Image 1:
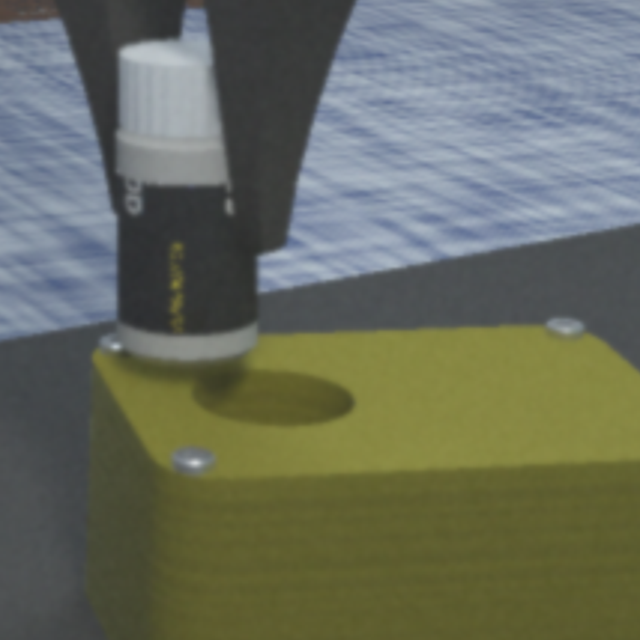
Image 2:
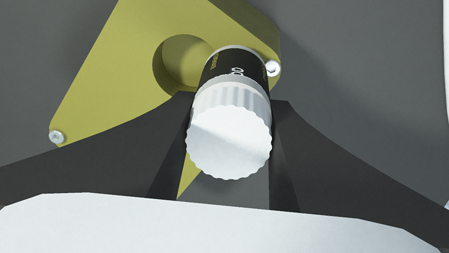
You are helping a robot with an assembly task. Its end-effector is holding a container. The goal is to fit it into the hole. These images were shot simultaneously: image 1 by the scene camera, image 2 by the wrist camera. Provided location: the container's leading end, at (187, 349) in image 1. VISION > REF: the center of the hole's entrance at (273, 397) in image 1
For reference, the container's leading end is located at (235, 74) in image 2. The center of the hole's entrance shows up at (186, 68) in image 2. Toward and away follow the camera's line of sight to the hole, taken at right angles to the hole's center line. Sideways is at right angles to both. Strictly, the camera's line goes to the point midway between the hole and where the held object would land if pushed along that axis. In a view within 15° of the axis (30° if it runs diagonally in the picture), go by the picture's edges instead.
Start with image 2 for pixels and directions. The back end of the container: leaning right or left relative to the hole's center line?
right
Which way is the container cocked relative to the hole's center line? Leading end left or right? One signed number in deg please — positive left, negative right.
+3
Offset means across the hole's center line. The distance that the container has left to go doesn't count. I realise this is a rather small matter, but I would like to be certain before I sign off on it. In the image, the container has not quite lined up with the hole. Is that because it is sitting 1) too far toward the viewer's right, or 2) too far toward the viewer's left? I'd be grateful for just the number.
1
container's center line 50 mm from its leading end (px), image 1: (186, 62)
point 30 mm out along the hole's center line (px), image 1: (280, 223)
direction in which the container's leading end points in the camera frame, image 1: [0.01, 0.99, 0.13]
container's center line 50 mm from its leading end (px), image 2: (228, 140)
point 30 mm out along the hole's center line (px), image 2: (168, 100)
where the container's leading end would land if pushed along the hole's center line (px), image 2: (235, 71)
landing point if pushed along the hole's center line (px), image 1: (186, 367)
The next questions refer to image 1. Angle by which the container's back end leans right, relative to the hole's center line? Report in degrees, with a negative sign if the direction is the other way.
-2
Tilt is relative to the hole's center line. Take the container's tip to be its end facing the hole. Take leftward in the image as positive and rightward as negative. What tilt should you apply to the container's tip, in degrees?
2°
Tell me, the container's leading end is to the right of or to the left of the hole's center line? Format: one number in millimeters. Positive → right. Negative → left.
-14.7
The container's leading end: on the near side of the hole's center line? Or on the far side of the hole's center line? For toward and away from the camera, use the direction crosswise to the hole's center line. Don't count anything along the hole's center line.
far side
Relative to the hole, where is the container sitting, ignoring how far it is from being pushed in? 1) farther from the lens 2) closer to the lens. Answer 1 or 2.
1
